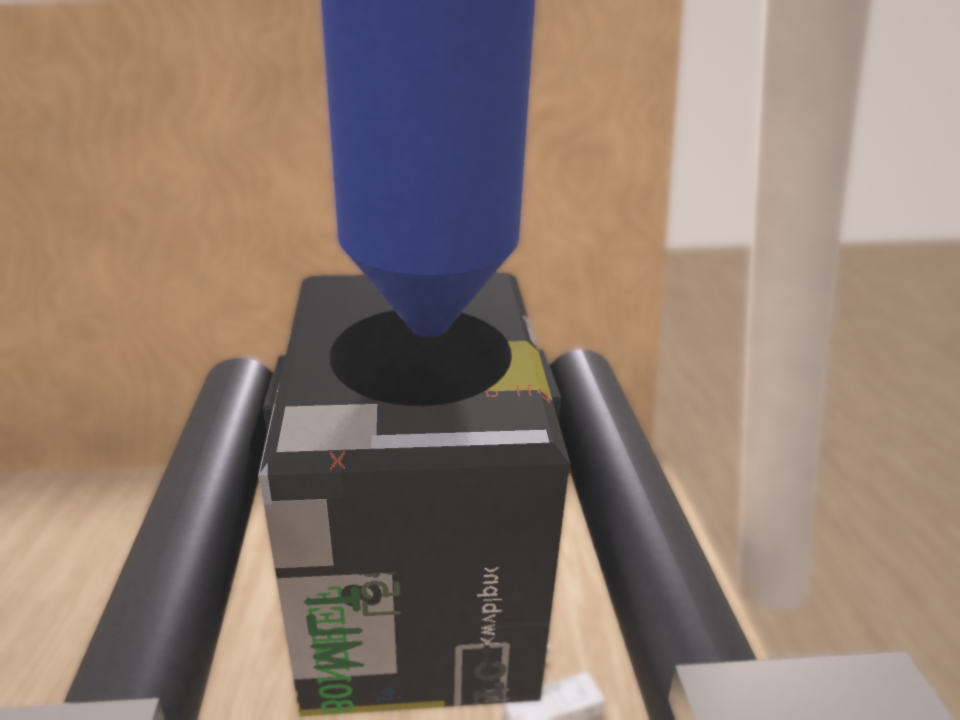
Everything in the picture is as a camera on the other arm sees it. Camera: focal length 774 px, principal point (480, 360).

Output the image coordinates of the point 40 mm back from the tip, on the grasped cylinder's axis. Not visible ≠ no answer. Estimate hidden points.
(428, 66)

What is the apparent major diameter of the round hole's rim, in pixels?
183 px

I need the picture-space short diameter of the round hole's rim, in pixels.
98 px

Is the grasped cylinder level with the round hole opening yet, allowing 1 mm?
Yes

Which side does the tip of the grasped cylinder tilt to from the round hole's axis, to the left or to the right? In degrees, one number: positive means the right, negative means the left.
0

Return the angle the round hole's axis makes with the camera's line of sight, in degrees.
57°

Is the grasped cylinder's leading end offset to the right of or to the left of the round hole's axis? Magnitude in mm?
Right, 1.3 mm

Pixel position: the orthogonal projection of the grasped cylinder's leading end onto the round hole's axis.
(421, 351)

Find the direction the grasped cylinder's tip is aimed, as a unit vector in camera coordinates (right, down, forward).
[-0.03, 0.84, 0.54]

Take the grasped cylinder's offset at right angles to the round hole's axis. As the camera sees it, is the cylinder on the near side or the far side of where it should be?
the far side

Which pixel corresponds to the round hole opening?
(421, 352)

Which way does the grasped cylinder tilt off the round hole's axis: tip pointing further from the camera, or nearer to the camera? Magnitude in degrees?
0°

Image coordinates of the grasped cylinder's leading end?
(429, 328)

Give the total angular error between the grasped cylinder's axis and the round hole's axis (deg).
0°
